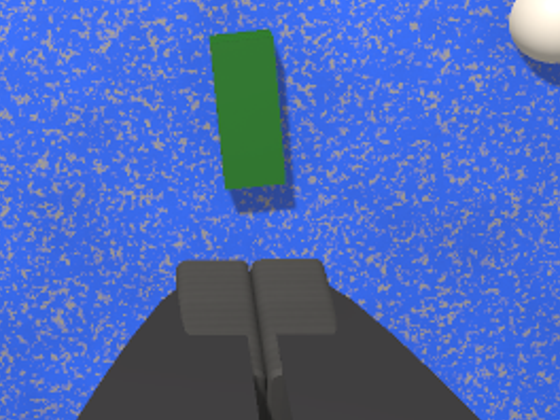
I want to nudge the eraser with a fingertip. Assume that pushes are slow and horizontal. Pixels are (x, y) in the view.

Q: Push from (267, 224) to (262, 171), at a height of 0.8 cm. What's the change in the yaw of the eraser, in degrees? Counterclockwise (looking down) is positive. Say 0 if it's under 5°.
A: 0
